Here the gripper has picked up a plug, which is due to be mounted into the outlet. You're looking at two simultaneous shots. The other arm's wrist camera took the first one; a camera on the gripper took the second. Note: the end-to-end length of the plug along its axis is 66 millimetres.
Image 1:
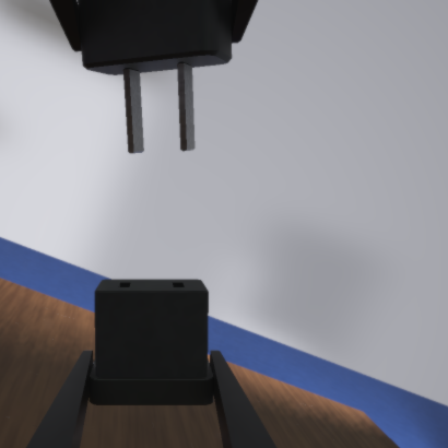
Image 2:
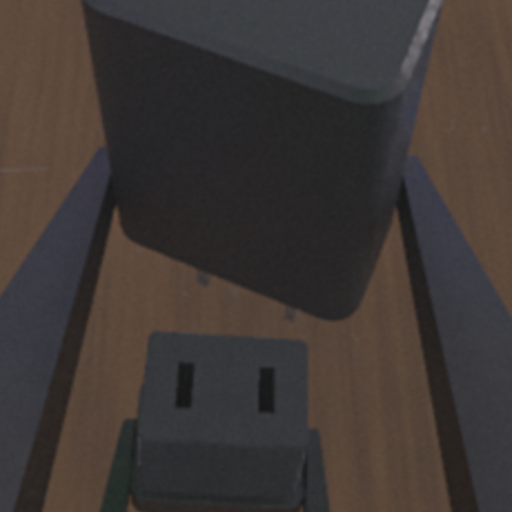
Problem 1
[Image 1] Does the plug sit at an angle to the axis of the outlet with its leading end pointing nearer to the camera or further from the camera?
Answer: further
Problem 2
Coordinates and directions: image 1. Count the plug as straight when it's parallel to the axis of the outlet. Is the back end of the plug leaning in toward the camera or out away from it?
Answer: toward
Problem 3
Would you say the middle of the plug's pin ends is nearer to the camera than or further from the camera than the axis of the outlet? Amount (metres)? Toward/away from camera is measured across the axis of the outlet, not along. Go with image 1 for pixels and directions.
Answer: further, 0.001 m
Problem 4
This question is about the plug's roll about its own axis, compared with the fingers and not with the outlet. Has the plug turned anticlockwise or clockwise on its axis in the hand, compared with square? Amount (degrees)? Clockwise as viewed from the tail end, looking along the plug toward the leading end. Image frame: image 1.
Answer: clockwise, 21.4°
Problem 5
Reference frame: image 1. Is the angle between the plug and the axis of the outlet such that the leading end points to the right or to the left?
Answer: right
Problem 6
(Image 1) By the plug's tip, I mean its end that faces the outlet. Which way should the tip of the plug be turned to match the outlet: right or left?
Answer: Left
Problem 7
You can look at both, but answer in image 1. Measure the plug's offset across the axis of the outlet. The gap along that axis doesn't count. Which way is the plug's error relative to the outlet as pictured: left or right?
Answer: Right
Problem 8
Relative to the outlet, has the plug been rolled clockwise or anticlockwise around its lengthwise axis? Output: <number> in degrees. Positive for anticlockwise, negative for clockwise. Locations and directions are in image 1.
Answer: -21.0
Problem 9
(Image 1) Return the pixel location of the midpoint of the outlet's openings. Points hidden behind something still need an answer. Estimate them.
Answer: (151, 284)
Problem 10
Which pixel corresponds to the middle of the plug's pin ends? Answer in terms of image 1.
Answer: (161, 151)
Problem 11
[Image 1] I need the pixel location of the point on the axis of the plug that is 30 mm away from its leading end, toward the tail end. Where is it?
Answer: (155, 12)
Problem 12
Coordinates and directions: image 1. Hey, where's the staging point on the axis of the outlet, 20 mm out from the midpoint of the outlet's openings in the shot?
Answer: (151, 199)
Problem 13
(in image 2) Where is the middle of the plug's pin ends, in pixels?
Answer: (254, 283)
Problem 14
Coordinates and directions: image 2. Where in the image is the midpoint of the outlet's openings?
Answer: (225, 387)
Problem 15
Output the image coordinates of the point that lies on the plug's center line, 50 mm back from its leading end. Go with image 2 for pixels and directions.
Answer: (260, 75)
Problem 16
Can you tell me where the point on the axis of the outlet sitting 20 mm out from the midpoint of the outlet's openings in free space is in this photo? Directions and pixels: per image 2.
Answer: (232, 325)
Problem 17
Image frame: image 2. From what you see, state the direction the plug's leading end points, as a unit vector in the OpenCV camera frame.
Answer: [-0.02, 0.63, 0.77]
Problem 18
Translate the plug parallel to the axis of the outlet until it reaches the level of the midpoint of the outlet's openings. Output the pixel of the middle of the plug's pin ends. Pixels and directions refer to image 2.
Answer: (241, 384)
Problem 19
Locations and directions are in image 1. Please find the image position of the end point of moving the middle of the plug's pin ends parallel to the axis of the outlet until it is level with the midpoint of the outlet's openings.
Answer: (161, 284)
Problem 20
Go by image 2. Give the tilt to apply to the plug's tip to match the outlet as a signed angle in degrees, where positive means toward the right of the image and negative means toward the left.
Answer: -2.6°
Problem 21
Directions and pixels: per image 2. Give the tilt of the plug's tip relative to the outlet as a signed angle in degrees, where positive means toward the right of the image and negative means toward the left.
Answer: +2.6°
